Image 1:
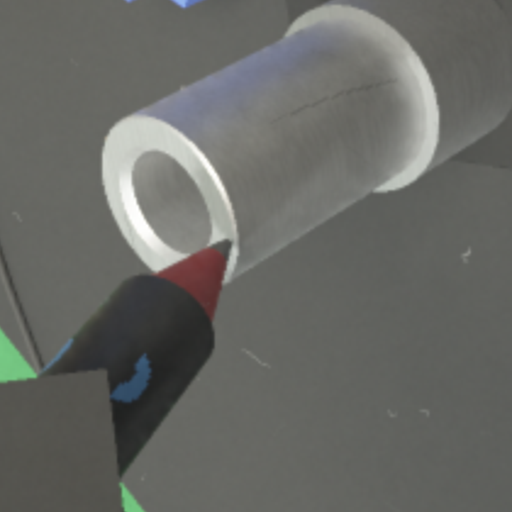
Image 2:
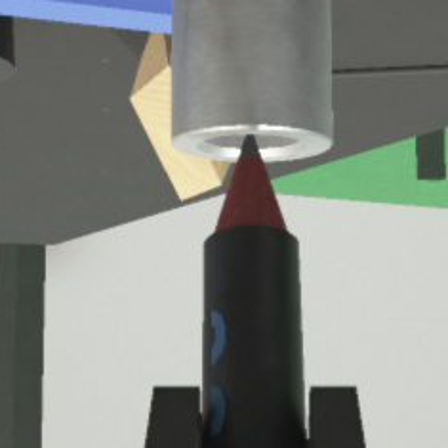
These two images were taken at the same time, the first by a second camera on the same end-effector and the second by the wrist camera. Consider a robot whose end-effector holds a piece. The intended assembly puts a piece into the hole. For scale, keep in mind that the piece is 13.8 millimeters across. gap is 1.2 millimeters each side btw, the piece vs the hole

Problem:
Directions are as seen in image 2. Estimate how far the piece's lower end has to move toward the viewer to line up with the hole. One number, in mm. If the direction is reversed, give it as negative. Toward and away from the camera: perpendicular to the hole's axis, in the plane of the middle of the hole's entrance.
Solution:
-13.3
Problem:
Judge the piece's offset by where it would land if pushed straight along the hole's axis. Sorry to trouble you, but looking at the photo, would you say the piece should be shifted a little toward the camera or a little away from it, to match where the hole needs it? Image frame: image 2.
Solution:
away
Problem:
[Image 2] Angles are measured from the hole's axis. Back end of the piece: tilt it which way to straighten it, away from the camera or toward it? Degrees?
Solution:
Away from the camera, 19°
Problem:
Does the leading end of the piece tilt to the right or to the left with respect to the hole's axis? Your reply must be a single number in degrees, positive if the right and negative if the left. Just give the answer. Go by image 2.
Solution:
-1
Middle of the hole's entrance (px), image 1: (164, 206)
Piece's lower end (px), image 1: (227, 242)
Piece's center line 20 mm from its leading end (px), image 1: (155, 331)
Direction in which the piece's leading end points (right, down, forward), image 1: [0.55, -0.51, 0.66]
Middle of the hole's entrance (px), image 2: (251, 146)
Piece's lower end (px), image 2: (249, 136)
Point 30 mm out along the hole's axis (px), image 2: (251, 327)
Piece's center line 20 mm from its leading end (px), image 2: (251, 257)
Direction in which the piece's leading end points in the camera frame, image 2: [-0.02, -0.91, 0.41]
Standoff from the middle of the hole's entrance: 1.2 mm
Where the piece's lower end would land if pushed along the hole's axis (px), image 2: (249, 128)
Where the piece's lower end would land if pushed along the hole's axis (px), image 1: (234, 238)
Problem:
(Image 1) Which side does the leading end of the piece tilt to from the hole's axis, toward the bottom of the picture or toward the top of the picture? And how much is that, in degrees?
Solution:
13° up
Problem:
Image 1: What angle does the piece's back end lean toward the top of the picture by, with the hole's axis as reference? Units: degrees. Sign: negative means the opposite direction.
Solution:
-13
